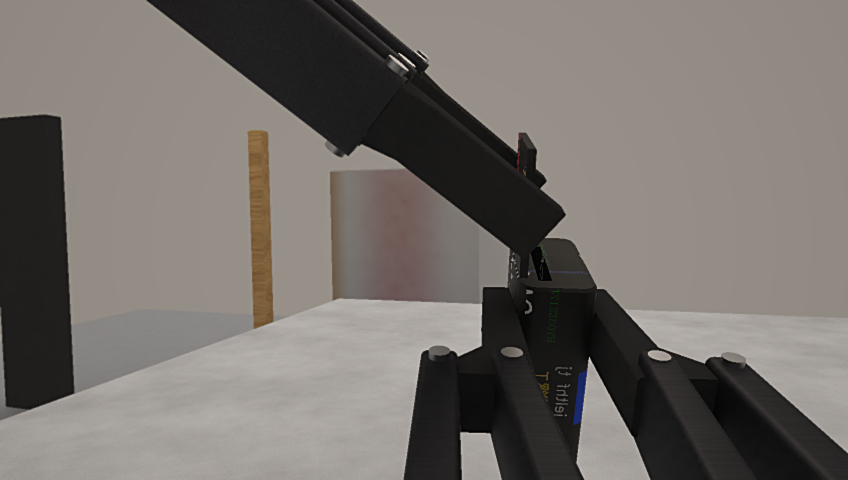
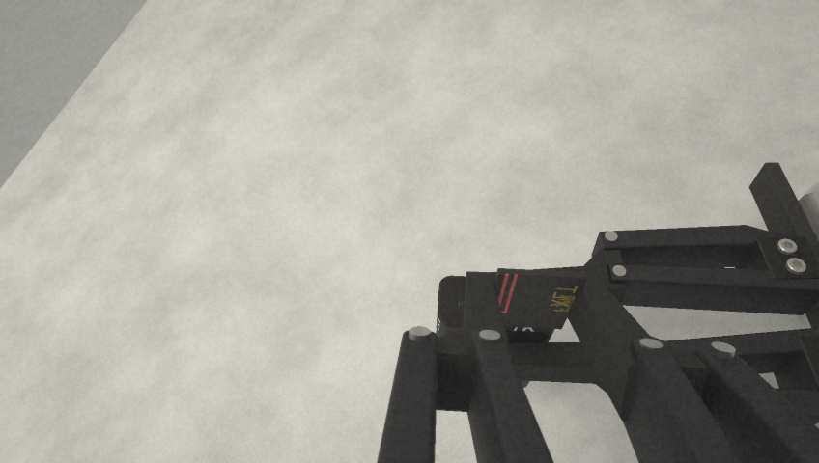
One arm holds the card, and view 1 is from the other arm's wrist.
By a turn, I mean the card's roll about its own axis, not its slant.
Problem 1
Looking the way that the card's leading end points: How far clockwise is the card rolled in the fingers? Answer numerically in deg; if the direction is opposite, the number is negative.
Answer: 0
